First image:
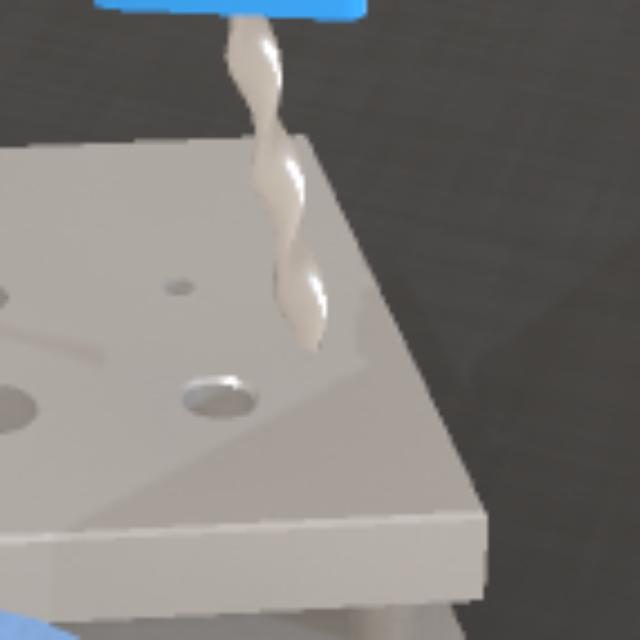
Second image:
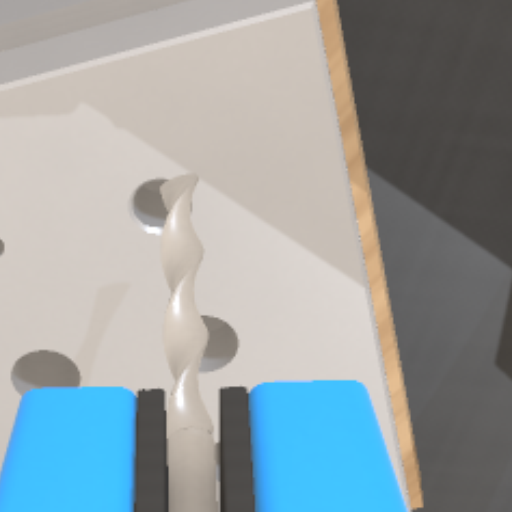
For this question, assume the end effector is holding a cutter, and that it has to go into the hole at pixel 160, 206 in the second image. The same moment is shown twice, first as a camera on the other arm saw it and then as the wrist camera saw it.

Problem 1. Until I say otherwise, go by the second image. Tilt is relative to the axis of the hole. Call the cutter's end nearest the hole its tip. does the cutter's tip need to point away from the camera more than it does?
yes
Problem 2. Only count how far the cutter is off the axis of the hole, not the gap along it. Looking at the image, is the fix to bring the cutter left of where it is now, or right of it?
The fix is to bring it left.
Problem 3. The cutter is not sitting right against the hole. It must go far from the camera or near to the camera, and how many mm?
Far from the camera, by 6 mm.
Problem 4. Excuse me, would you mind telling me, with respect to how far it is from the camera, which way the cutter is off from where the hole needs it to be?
Too near the camera
